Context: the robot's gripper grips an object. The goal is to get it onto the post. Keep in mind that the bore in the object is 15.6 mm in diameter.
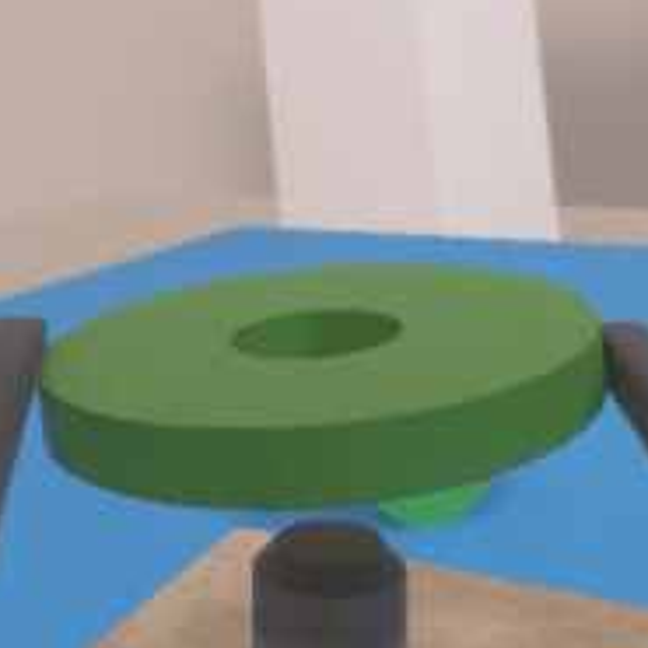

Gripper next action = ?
Tilt the object's rear end 6 degrees to the right, pivoting on its leading end. Shift the object 0.7 mm toward the viewer. Then slide it straight on.
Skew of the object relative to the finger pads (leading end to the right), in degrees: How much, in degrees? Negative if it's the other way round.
+6
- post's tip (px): (329,541)
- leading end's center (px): (322,404)
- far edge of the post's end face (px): (329,520)
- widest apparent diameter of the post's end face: 110 px
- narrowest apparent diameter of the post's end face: 44 px
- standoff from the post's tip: 11.9 mm
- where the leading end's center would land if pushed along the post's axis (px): (322,538)
